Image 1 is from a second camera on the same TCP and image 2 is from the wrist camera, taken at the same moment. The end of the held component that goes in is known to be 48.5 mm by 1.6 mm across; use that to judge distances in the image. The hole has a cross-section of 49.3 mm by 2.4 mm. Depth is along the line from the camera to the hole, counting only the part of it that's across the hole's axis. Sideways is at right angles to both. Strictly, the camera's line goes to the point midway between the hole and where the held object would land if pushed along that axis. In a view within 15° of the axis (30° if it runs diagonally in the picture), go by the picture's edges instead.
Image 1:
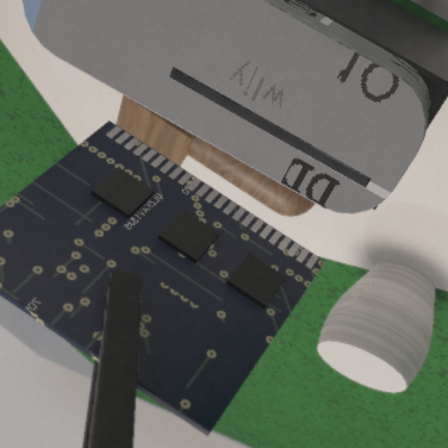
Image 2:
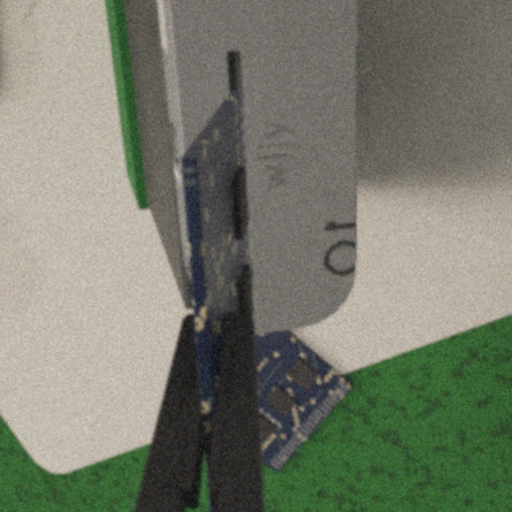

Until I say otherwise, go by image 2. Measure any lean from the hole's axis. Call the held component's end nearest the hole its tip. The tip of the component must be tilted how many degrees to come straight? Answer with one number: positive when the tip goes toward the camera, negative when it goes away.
+13°
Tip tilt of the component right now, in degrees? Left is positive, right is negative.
-13°
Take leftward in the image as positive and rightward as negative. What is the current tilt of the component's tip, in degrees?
-13°
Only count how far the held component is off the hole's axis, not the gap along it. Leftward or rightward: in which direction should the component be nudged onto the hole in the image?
Rightward
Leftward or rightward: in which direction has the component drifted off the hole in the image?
Leftward
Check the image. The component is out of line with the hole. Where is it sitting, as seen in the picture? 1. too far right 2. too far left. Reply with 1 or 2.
2
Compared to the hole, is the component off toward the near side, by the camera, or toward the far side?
Toward the near side, 3.2 mm.
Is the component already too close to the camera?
Yes
